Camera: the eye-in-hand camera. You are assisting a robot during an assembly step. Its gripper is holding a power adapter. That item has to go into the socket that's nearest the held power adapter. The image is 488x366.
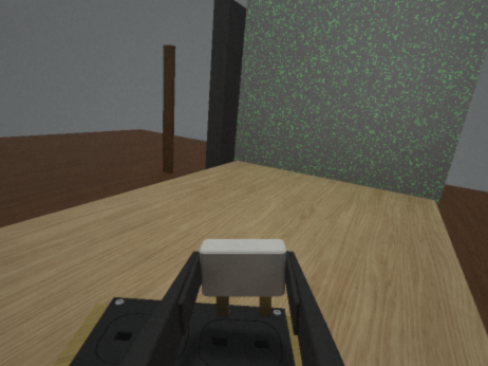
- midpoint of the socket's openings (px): [241, 342]
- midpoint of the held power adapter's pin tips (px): [244, 314]
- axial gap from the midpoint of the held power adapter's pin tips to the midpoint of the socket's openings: 12.9 mm
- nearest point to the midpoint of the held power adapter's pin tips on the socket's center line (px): [243, 322]
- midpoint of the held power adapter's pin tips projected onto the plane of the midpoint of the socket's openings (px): [241, 334]
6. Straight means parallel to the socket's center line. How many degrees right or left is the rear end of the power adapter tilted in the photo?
6° left.
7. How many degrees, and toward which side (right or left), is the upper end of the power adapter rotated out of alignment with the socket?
6° to the left
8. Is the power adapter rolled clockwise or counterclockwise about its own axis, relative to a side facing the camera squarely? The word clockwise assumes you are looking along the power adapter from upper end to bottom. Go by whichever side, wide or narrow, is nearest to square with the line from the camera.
clockwise
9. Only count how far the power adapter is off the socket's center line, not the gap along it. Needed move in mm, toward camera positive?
5.8 mm
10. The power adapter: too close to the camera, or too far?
Too far
